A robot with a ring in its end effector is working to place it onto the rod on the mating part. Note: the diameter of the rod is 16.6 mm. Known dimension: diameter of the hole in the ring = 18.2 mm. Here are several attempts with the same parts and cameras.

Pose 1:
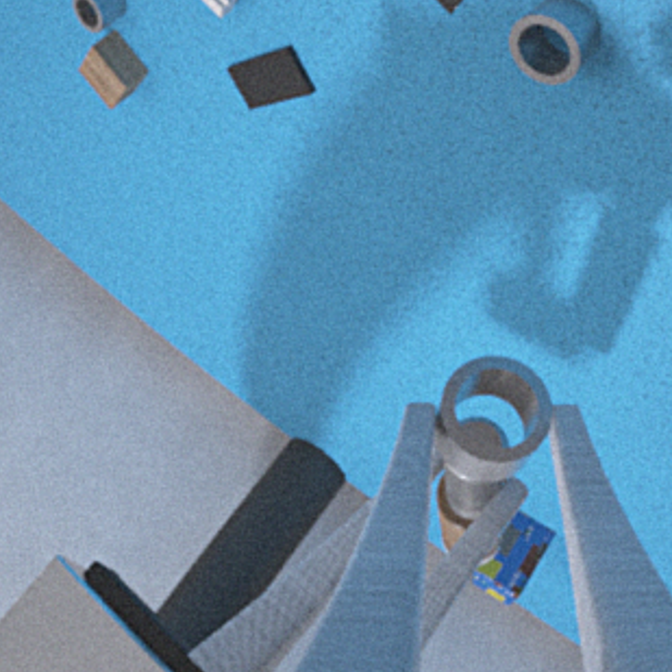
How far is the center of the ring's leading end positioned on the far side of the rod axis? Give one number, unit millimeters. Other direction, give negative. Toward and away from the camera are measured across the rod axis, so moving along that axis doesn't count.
1.4
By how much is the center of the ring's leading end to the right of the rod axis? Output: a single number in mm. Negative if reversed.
2.0

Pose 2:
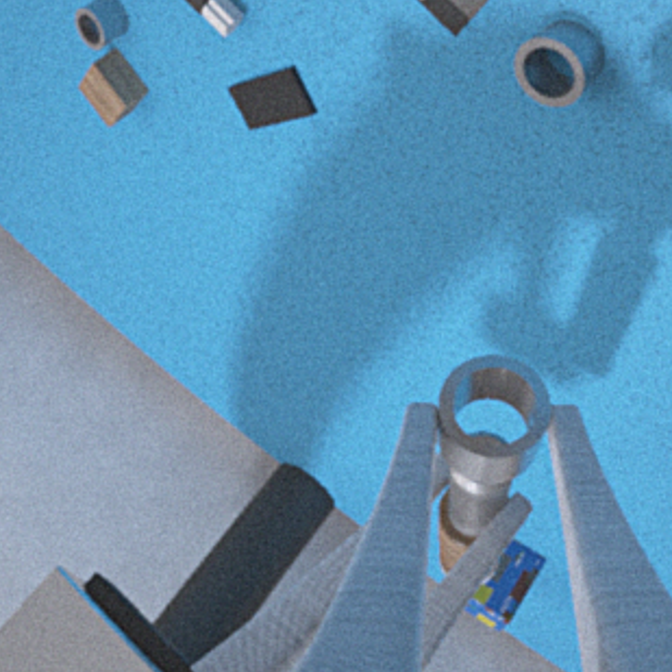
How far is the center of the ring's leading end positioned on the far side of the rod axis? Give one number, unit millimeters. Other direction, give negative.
3.2
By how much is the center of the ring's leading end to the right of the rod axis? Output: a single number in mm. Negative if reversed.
0.5

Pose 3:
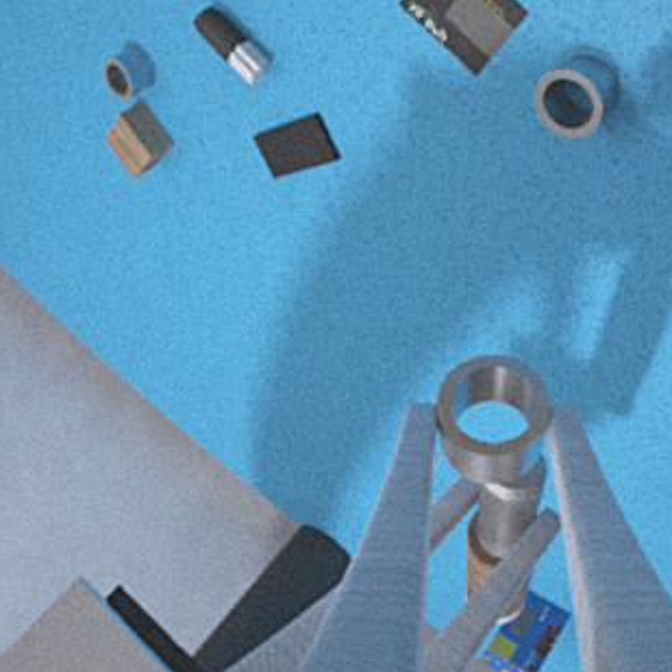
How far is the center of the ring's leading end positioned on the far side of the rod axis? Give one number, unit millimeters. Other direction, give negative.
2.8
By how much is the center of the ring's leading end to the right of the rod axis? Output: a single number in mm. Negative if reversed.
-6.2

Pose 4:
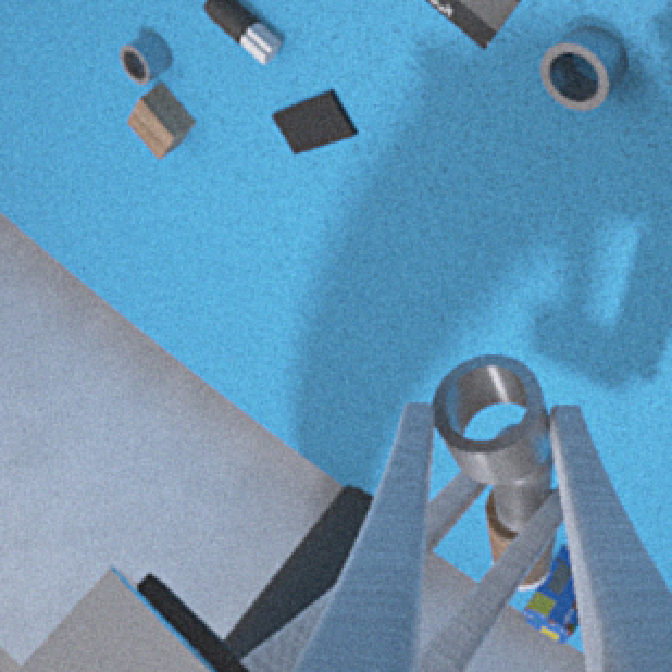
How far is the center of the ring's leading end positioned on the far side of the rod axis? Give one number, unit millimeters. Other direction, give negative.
-1.5
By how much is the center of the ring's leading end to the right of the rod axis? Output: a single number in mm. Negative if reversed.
-4.8

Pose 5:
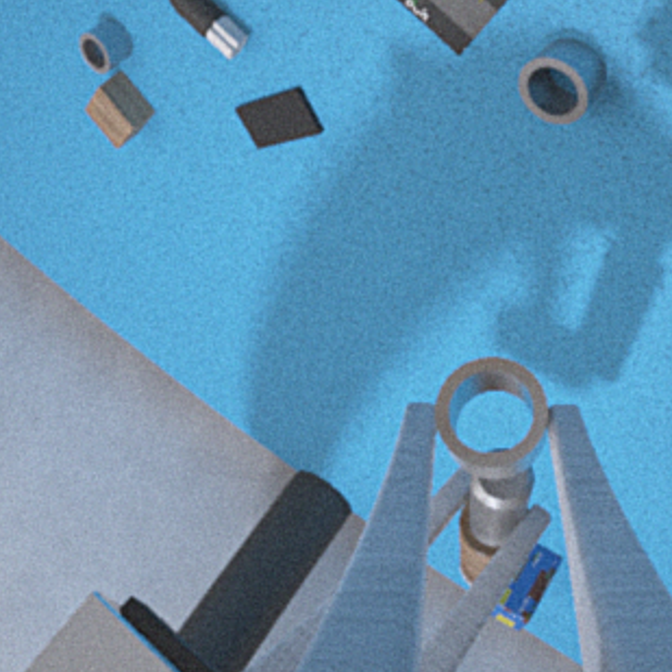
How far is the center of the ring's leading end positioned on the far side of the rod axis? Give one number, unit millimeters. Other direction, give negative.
6.0
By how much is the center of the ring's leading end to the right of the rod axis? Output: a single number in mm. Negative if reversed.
-3.4

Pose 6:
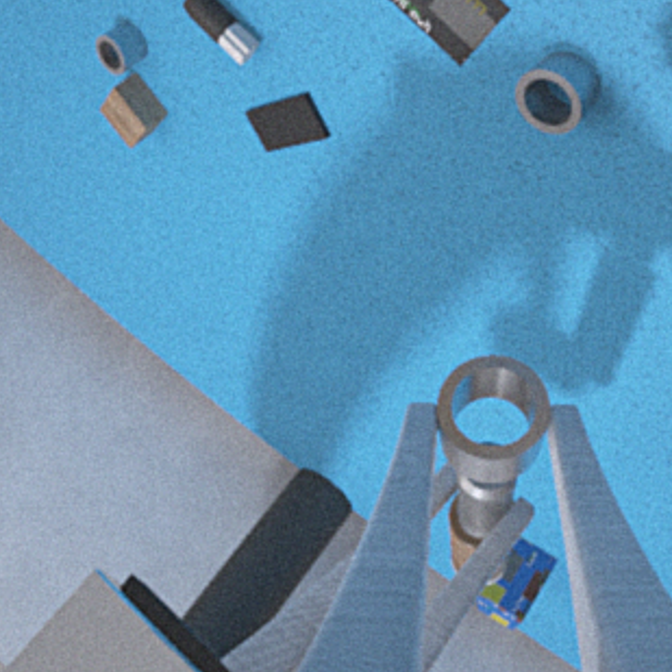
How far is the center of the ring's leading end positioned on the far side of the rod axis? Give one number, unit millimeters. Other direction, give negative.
0.0
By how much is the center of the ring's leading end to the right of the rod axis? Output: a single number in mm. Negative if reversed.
0.0
